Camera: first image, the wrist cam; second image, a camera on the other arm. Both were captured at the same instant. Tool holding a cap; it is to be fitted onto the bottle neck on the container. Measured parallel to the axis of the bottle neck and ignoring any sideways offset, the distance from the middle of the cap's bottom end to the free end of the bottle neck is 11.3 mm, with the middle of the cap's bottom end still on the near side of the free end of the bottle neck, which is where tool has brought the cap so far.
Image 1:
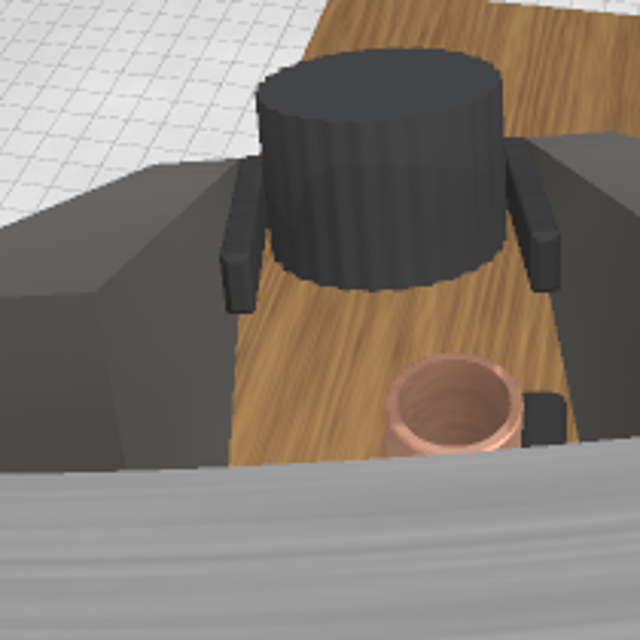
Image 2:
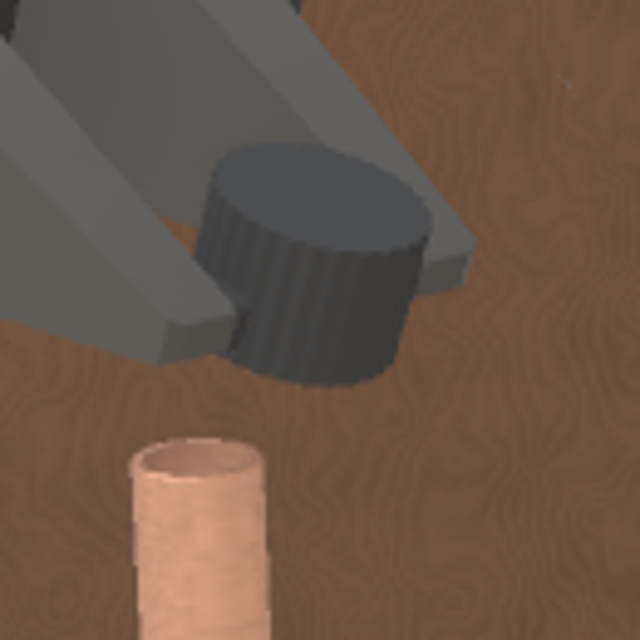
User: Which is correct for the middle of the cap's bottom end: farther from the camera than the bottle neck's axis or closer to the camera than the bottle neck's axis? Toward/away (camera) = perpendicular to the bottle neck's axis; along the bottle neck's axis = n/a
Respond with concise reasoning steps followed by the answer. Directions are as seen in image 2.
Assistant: Image 2: bottom at (289, 329), bottle neck at (197, 457)
Image 1: bottom at (389, 238), bottle neck at (454, 402)
Let g be the gap along the axis, d the offset away from image 2's camera, and s the offset to the right in image 2
s ≈ 8.0 mm
In image 2 it looks 10.1 mm out along the axis: 0.95 g + 0.31 d = 10.1
In image 1 it looks 12.2 mm out along the axis: 0.64 g - 0.61 d + 0.48 s = 12.2
Solving: g = 11.3 mm, d = -1.9 mm
=> closer

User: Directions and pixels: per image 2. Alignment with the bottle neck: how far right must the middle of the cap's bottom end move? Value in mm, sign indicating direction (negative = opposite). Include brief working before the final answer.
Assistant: Bottom at (289, 329), bottle neck at (197, 457)
Gap along the axis ≈ 11.3 mm
Pushed straight on, it lands at (294, 461)
Its miss has a component of 97.5 px right
Scale that way ≈ 12.22 px/mm
Offset = 97.5 / 12.22 = 8.0 mm
=> -8.0

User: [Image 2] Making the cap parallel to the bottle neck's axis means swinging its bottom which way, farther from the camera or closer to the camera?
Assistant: closer

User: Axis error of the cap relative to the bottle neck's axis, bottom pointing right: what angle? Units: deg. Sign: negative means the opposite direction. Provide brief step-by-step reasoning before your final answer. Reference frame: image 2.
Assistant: Bottom at (289, 329)
10 mm back along its center line: (316, 222)
If it were straight, that would be at (284, 209)
The difference has a component of 30.8 px right
At about 12.53 px/mm, that's 30.8 / 12.53 = 2.5 mm
Its upper end leans asin(2.5 / 10) = 14° that way, so its bottom points left
=> -14
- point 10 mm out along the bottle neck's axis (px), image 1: (455, 314)
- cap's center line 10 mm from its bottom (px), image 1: (380, 113)
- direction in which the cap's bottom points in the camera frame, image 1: [0.08, 0.94, 0.33]
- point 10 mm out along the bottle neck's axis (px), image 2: (191, 341)
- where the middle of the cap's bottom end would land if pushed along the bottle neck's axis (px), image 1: (392, 339)

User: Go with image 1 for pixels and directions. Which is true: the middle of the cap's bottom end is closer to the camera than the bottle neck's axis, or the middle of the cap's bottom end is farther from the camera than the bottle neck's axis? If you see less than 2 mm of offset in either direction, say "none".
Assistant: farther
